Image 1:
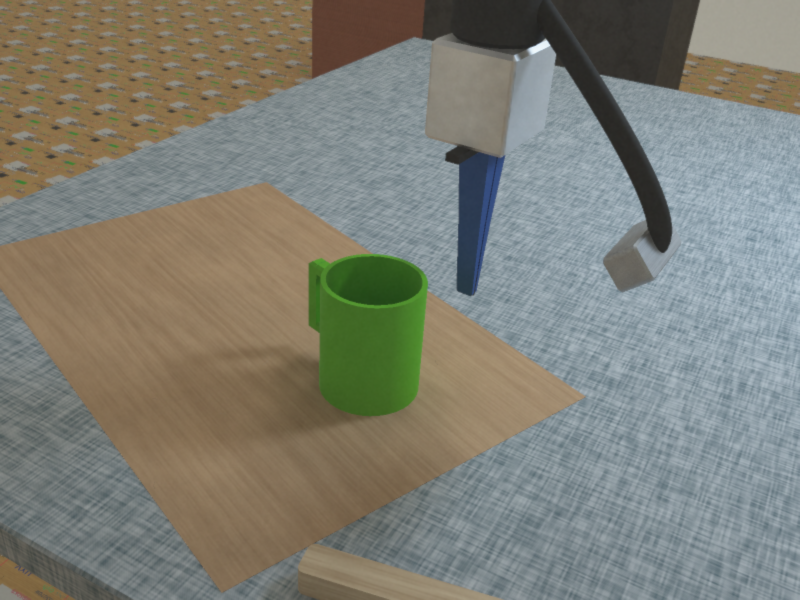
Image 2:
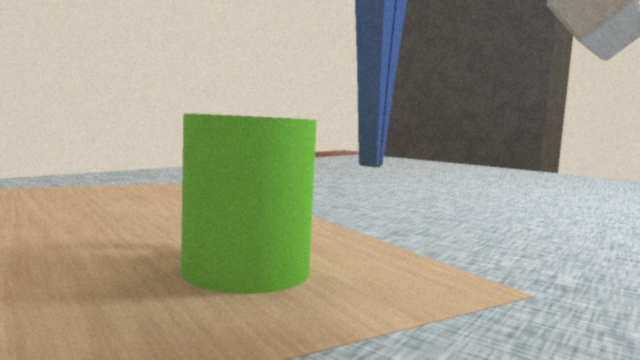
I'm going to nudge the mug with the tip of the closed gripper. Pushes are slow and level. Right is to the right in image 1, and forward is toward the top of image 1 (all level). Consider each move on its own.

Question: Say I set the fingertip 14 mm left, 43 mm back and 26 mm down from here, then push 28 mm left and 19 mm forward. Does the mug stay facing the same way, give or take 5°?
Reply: No.

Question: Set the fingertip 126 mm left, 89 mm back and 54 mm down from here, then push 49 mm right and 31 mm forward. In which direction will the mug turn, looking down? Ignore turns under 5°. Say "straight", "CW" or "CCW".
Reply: CCW

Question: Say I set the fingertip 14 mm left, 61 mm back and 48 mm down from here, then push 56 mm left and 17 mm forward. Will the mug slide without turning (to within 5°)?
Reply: No

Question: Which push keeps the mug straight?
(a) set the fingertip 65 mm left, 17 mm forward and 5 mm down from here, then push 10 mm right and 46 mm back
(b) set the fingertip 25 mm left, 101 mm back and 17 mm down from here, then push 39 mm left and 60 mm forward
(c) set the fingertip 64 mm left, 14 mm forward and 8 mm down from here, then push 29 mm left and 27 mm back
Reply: (b)

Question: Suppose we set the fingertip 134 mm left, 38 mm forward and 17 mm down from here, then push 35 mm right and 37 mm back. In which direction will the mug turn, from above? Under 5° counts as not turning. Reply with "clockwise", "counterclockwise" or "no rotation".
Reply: no rotation

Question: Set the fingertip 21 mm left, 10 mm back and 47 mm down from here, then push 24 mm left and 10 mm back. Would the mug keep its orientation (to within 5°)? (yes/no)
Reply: yes
